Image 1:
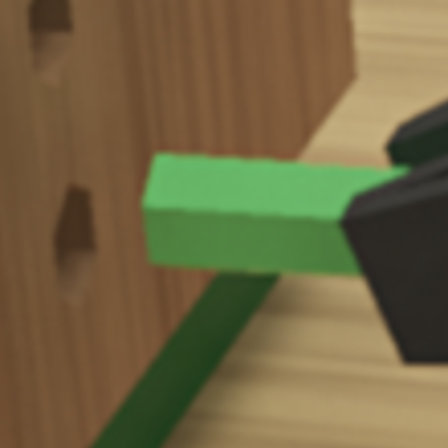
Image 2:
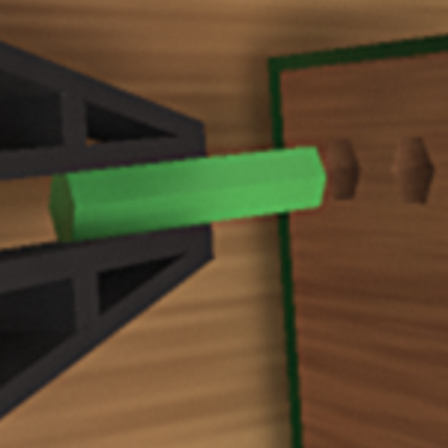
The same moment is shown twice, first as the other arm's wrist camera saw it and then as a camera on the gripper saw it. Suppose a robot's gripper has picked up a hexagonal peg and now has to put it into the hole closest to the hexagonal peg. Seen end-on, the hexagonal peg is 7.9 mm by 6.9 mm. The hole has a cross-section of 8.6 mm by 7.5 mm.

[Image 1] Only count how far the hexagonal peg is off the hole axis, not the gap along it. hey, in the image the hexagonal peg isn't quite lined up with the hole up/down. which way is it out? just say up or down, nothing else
up
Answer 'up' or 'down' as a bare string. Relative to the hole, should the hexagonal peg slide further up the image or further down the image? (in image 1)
down
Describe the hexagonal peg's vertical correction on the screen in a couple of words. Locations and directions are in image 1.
Move it down
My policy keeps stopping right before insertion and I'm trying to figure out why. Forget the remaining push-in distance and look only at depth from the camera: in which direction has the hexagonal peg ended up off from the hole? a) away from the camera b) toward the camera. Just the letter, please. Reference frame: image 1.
b
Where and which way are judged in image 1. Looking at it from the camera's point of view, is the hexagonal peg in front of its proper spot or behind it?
front
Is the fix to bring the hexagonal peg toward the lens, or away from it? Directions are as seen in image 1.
Away from the lens, 0.9 mm.
